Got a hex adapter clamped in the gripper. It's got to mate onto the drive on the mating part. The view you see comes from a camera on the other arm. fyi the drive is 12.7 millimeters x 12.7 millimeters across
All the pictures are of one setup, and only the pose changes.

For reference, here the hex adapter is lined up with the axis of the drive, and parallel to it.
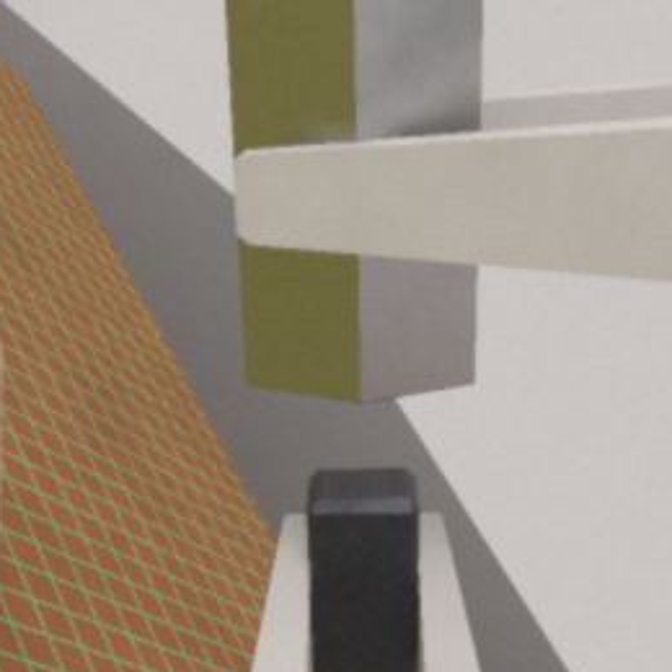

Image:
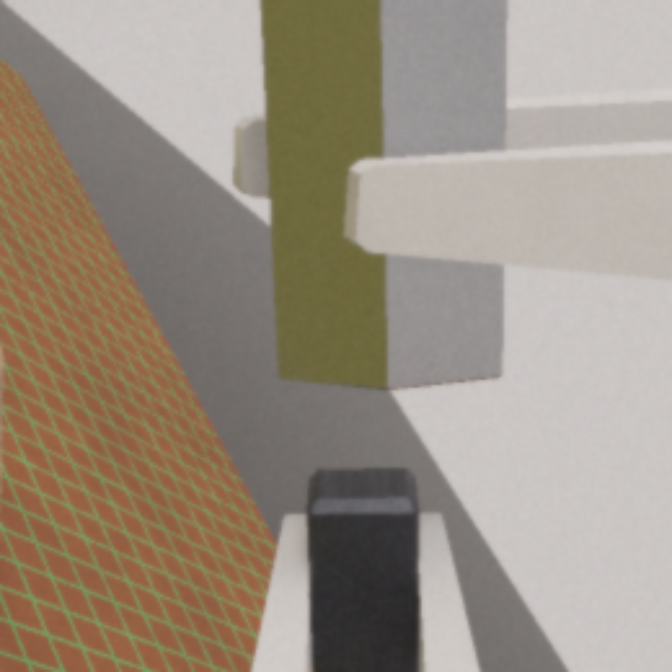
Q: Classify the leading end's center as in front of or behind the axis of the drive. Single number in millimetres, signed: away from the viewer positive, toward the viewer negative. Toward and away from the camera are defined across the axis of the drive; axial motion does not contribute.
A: 3
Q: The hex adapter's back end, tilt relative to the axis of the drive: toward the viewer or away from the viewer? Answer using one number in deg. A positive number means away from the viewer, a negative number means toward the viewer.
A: 5.5
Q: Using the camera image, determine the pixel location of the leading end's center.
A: [392, 367]
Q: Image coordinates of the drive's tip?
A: [362, 483]
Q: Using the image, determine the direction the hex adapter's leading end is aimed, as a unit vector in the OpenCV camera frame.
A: [0.01, 0.92, 0.39]

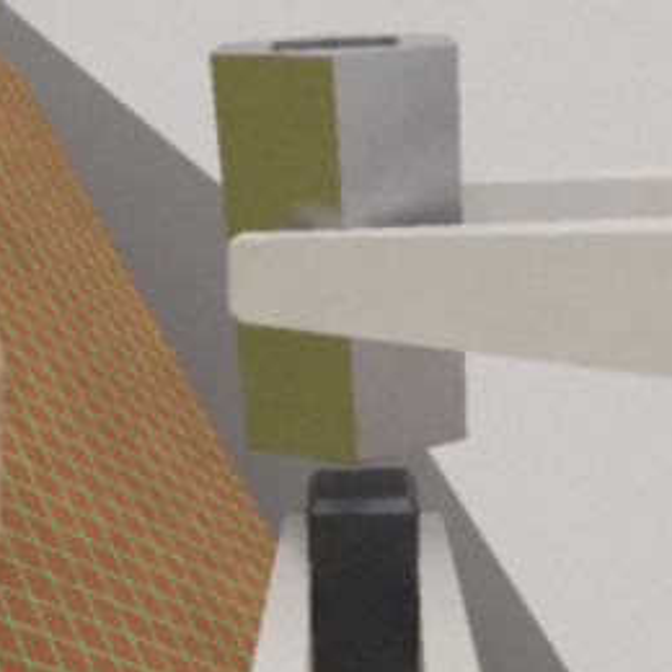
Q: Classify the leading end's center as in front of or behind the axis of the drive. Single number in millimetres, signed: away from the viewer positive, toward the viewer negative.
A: 4
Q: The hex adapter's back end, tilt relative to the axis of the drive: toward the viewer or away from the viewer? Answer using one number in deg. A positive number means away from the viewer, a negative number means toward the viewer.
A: -0.3
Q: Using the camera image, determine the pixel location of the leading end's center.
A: [357, 425]
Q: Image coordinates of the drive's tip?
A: [362, 483]
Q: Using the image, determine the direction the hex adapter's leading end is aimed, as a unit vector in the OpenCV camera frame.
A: [0.04, 0.88, 0.48]

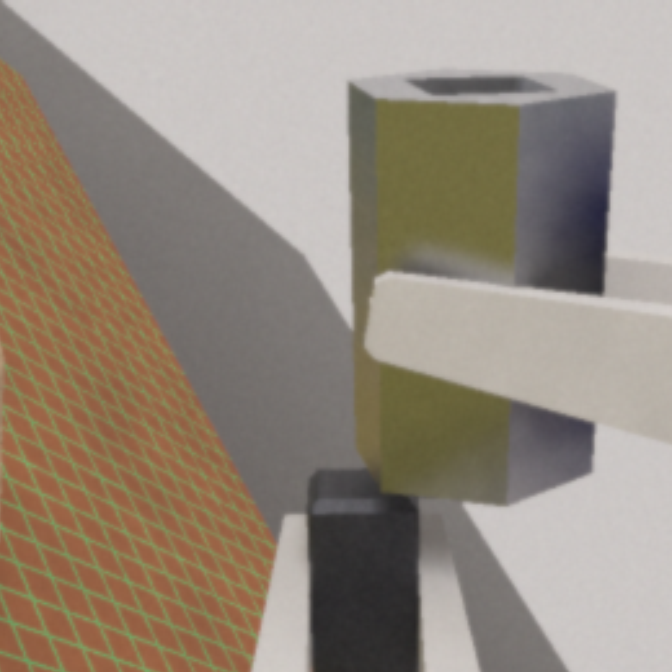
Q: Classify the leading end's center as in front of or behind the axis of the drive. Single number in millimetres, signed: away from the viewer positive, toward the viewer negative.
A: 1
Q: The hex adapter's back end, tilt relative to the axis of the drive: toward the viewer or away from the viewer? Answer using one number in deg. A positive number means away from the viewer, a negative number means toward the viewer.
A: -1.8
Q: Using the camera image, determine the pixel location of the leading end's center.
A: [471, 462]
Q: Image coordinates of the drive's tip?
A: [362, 483]
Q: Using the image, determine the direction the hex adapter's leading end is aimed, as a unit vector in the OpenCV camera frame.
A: [0.00, 0.87, 0.50]

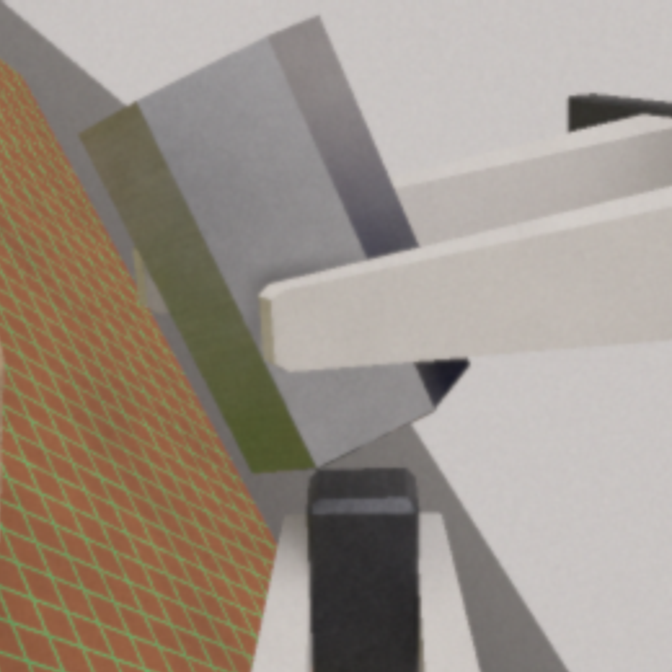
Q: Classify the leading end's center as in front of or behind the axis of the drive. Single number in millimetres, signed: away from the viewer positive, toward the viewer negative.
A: 4
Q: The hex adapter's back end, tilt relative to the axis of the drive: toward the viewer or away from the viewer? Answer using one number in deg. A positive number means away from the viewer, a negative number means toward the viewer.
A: 4.0
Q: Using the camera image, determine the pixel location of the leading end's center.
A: [362, 421]
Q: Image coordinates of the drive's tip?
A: [362, 483]
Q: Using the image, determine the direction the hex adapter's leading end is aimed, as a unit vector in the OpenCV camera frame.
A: [0.41, 0.83, 0.39]

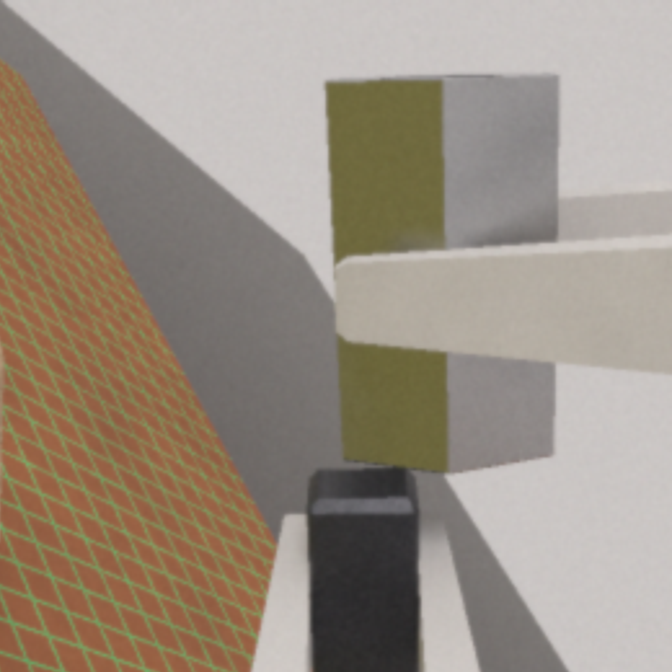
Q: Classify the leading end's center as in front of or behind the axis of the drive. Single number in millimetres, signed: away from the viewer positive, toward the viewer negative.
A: 8
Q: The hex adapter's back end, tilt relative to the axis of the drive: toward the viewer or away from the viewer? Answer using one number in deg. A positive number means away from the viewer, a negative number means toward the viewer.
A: 3.8
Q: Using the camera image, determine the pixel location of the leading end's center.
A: [447, 443]
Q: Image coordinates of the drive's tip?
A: [362, 483]
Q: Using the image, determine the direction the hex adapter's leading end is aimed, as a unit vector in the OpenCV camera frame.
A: [0.02, 0.91, 0.41]

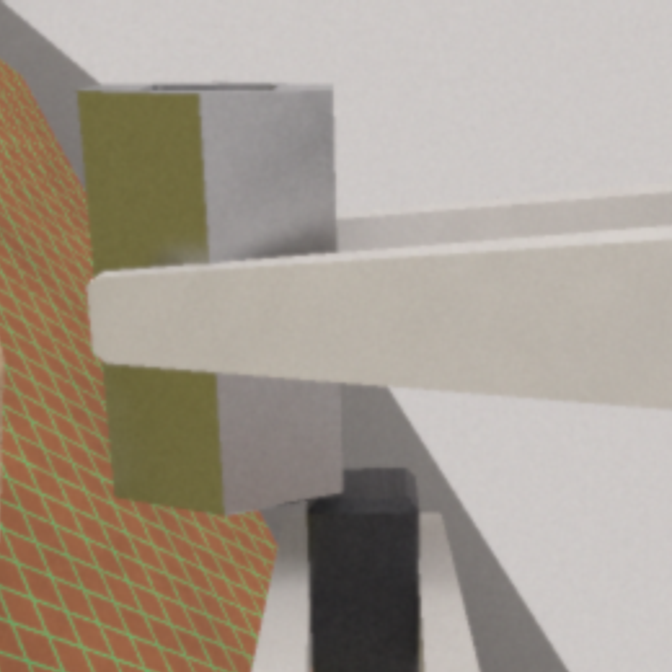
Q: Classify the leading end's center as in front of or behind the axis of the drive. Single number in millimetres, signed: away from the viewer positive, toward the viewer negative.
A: -3
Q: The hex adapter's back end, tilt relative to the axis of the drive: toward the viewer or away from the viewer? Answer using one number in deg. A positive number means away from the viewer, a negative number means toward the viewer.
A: 3.0
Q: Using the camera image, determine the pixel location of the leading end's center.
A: [233, 478]
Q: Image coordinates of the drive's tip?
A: [362, 483]
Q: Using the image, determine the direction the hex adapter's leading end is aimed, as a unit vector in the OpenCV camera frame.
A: [0.00, 0.91, 0.43]

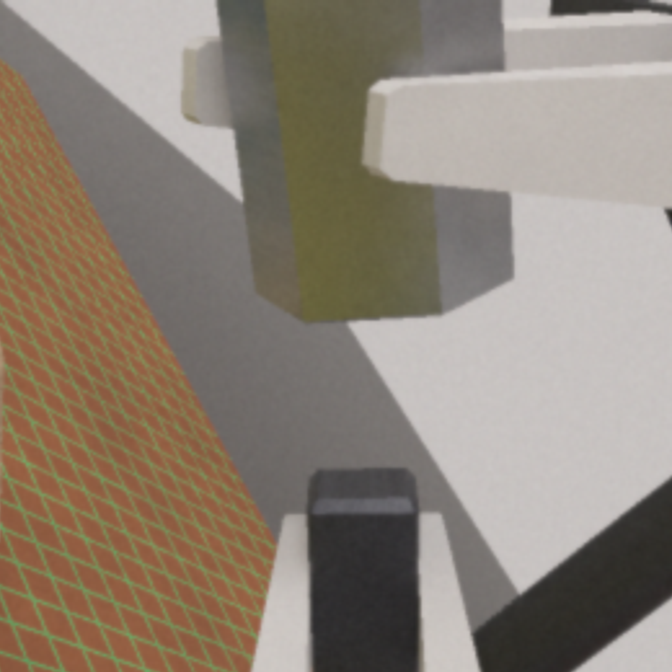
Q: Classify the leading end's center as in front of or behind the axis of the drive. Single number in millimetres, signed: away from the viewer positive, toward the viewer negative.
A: 0
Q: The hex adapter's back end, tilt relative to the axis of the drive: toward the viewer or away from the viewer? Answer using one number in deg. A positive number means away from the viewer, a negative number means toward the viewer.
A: -2.4
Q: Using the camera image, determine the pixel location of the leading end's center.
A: [384, 288]
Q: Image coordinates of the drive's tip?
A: [362, 483]
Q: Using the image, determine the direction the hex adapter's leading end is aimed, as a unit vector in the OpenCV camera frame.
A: [0.08, 0.86, 0.51]
